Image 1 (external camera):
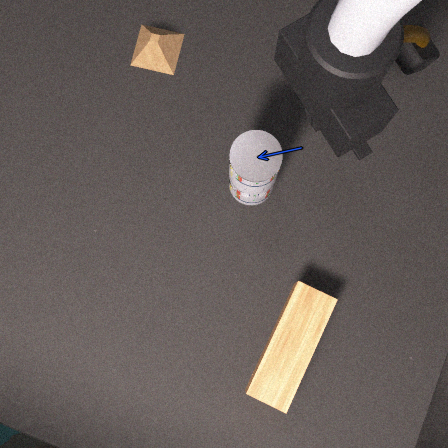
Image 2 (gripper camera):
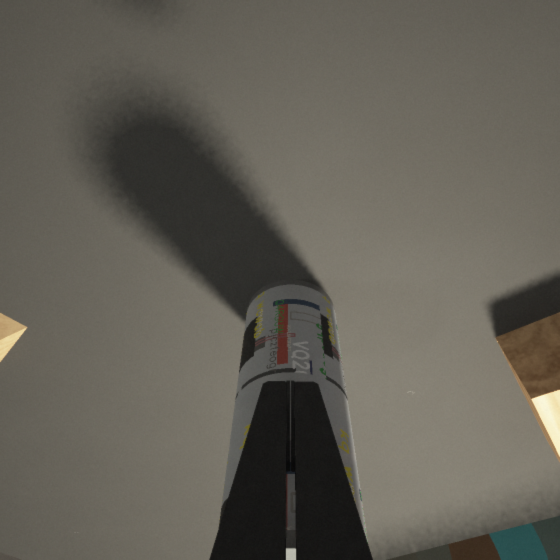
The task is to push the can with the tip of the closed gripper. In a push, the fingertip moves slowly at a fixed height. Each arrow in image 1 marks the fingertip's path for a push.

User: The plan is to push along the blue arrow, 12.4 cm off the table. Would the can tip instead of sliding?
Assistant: Yes

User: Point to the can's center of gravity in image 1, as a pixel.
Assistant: [253, 171]
